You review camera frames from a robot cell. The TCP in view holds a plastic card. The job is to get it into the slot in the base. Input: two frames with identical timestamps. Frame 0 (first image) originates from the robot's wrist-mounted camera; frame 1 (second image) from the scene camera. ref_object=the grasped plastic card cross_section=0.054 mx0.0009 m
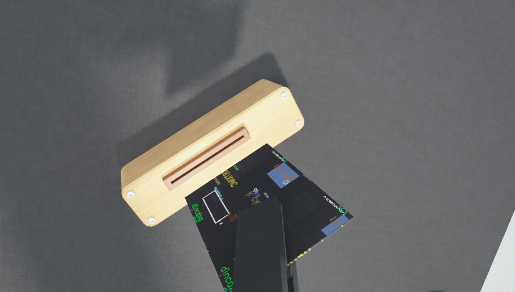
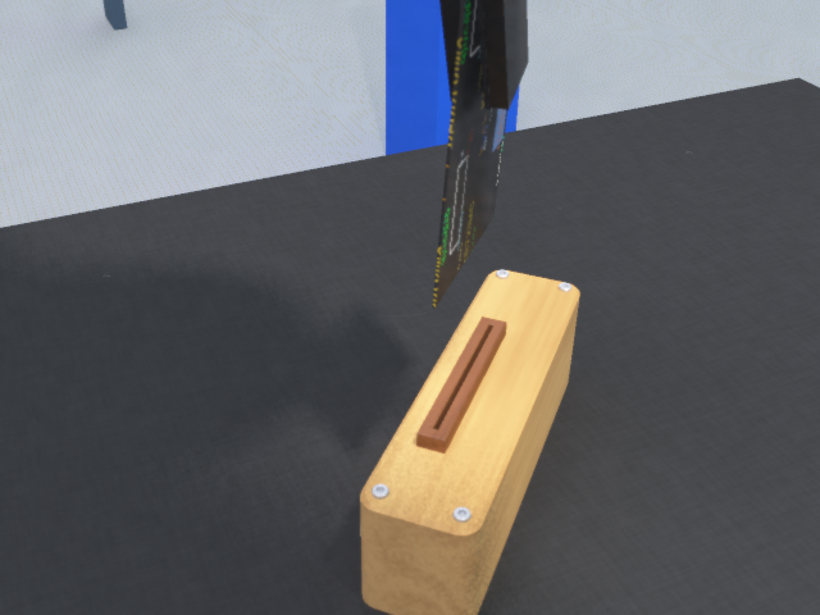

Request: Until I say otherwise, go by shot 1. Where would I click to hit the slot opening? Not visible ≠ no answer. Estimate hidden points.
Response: [208, 159]

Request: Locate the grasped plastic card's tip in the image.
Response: [226, 170]

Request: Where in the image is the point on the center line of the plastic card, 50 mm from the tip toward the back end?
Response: [258, 213]

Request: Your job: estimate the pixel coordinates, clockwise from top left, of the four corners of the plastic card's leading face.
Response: [186, 195], [264, 144], [265, 145], [187, 196]

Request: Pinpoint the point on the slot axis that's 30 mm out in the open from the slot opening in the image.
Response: [219, 175]

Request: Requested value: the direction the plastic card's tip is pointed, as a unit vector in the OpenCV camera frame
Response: [-0.35, -0.32, 0.88]

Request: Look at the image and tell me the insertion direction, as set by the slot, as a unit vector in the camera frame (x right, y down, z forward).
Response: [-0.33, -0.28, 0.90]

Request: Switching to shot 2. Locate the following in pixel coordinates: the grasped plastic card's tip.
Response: [465, 259]

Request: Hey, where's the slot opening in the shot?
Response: [465, 372]

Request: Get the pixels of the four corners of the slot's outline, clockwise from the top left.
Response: [488, 325], [492, 326], [438, 427], [434, 425]

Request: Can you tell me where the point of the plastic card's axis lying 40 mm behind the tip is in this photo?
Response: [480, 130]

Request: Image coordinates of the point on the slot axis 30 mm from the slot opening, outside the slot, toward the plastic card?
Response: [470, 289]

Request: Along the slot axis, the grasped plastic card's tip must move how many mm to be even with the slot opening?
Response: 36 mm

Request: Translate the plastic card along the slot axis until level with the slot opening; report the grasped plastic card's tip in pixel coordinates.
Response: [459, 360]

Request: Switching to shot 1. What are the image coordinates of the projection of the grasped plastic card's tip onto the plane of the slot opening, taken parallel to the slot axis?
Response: [212, 150]

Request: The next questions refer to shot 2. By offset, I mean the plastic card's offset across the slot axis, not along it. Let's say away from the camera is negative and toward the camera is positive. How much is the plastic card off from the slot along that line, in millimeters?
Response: -6 mm

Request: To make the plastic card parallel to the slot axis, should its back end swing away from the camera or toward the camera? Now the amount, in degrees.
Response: Away, 0.8 degrees

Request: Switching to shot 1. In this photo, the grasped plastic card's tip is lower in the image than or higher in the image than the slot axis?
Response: Higher

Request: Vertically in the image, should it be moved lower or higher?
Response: Lower
